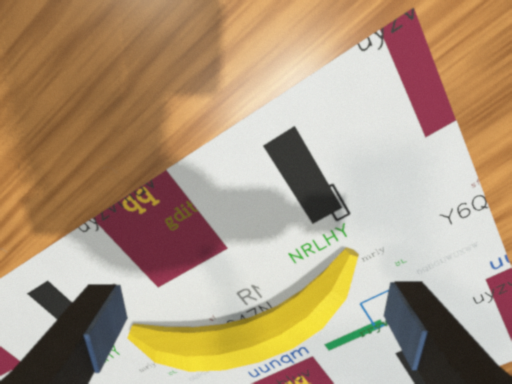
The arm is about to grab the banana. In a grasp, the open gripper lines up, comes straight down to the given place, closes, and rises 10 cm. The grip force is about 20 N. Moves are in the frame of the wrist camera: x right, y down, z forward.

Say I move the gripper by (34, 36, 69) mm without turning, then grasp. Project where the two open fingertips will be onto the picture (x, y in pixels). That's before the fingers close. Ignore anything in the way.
(239, 319) and (392, 318)

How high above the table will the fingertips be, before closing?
21 mm

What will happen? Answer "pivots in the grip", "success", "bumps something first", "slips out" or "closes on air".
slips out
